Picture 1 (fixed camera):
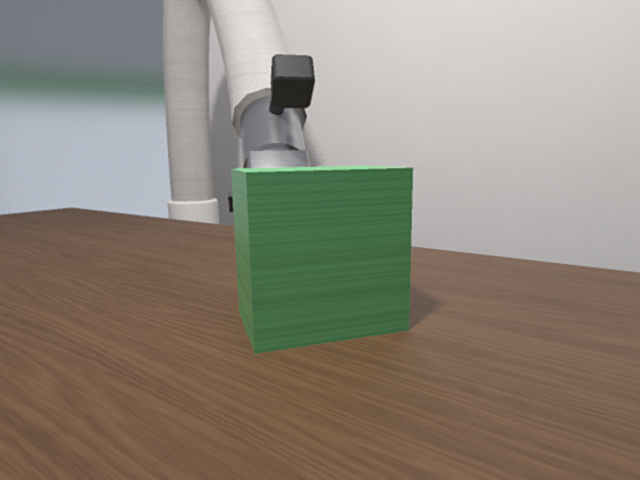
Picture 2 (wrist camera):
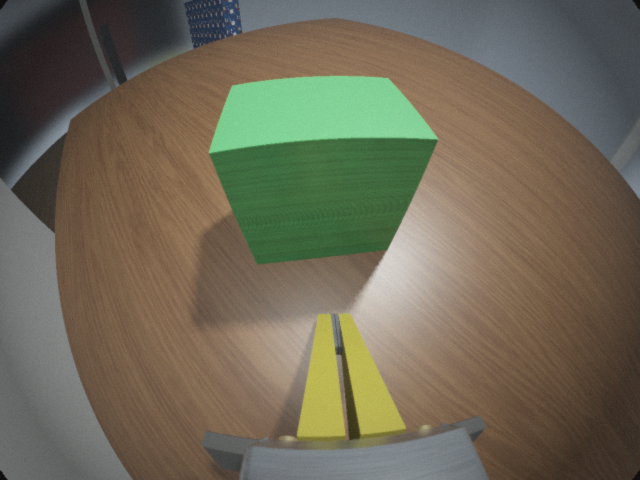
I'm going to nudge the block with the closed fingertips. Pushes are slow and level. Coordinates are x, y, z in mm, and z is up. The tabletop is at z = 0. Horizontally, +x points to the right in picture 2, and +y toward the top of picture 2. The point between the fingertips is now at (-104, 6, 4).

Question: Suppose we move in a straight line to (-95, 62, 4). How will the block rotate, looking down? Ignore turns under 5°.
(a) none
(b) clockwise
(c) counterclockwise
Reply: c
